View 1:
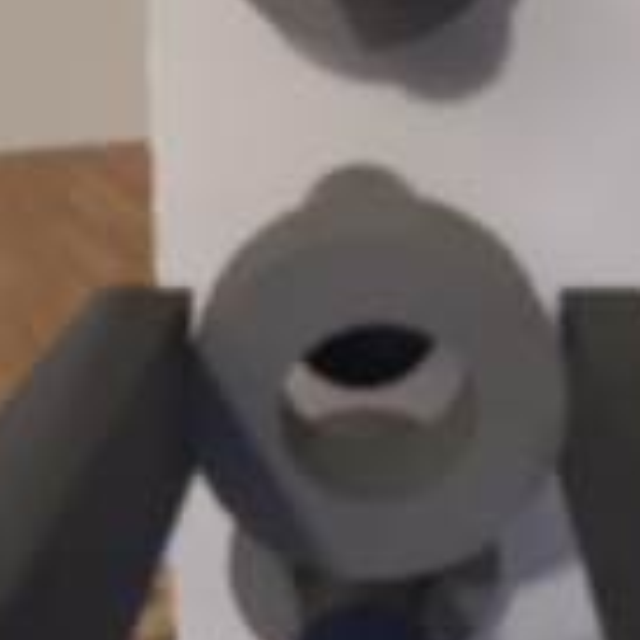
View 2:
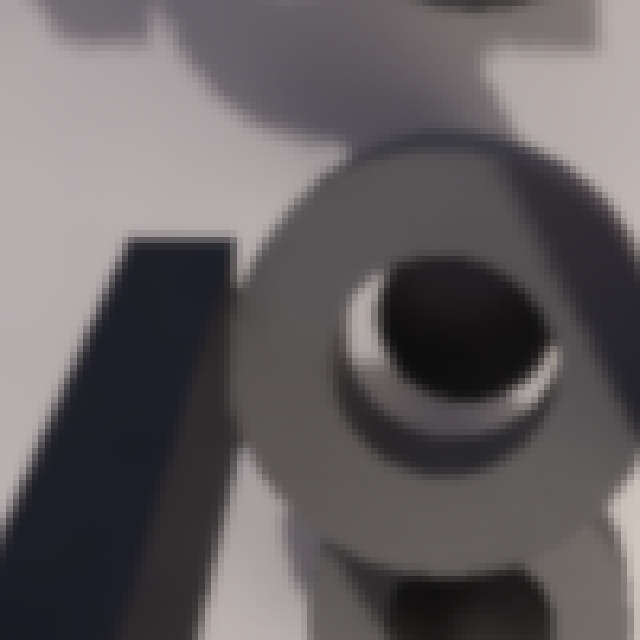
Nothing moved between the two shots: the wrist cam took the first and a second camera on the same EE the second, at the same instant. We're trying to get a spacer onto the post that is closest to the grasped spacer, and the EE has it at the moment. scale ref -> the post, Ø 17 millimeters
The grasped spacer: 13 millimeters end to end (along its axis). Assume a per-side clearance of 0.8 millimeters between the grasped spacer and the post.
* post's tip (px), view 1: [362, 316]
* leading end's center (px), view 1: [372, 360]
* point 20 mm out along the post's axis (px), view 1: [363, 382]
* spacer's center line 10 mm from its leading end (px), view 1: [377, 402]
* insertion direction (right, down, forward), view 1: [-0.03, -0.23, 0.97]
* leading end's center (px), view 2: [453, 333]
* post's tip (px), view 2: [466, 316]
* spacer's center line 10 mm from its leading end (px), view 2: [445, 359]
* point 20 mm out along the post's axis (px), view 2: [461, 384]
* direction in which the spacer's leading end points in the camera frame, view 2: [0.06, -0.24, 0.97]
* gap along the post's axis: 10 mm
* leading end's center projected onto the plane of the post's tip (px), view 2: [456, 302]
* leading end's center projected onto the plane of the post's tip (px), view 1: [371, 328]
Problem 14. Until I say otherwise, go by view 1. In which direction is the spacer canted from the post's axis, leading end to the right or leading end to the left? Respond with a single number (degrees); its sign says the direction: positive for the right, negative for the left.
-2
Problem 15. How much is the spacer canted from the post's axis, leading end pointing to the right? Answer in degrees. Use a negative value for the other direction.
-2
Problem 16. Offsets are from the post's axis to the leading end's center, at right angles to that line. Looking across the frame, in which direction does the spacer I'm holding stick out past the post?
To the right.
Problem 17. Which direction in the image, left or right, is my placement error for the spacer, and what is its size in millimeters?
Right, 1 mm
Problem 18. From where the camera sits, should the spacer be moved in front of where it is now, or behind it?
in front
